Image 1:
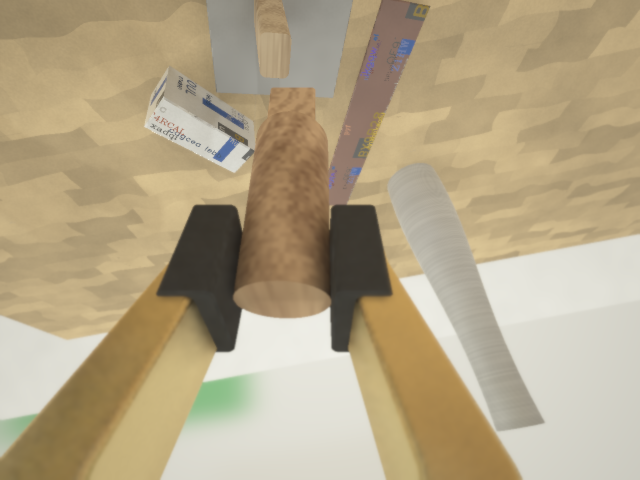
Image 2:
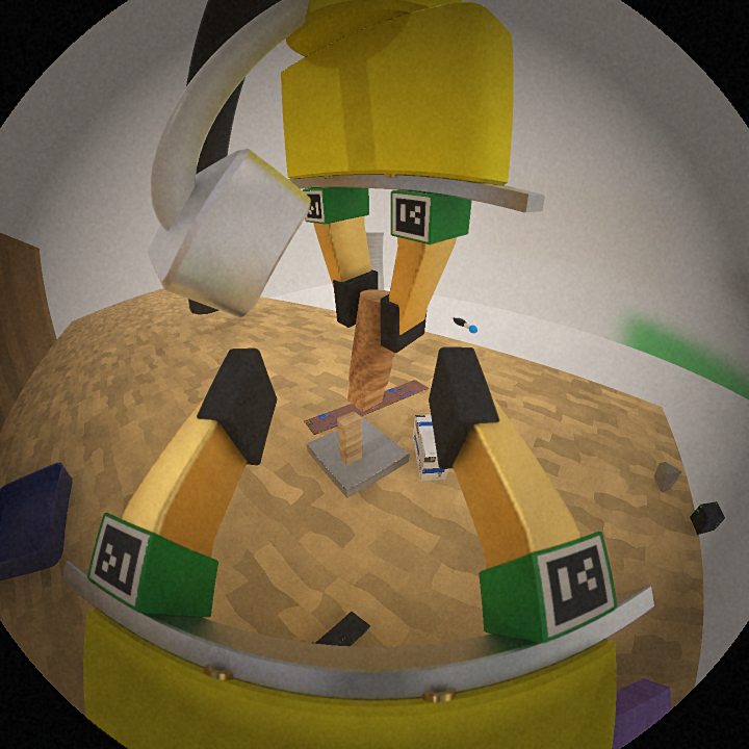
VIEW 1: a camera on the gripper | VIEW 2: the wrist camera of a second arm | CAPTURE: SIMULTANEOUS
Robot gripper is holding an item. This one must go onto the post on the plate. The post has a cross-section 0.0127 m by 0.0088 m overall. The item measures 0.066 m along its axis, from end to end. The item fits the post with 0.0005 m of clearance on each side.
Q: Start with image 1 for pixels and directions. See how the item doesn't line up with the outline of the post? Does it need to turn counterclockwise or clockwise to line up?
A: clockwise
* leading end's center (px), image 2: (364, 400)
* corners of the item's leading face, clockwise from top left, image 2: (346, 400), (366, 390), (382, 401), (362, 412)
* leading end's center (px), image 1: (294, 111)
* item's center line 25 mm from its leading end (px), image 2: (371, 366)
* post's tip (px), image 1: (275, 56)
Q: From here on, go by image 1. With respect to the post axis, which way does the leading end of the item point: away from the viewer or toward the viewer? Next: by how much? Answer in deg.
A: 2° toward
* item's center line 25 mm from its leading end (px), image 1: (291, 167)
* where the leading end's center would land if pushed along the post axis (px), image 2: (364, 403)
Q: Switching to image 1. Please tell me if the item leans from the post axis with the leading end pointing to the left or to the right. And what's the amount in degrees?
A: 10° right
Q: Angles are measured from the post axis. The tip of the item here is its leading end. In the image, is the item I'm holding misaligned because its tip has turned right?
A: Yes
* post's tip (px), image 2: (349, 418)
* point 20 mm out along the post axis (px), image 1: (281, 96)
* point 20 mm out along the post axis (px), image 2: (347, 388)
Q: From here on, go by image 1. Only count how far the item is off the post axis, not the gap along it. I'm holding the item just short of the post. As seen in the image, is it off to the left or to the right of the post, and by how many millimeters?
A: To the right, 3 mm
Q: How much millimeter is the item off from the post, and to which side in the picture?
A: 3 mm to the right
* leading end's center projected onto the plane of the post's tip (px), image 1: (293, 108)
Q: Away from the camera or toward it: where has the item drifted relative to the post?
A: Away from it
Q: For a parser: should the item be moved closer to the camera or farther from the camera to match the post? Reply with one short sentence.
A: It should be moved closer to the camera.
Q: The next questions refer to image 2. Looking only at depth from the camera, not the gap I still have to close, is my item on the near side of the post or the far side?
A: It's on the far side.
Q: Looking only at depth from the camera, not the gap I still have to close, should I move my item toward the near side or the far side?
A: Toward the near side.
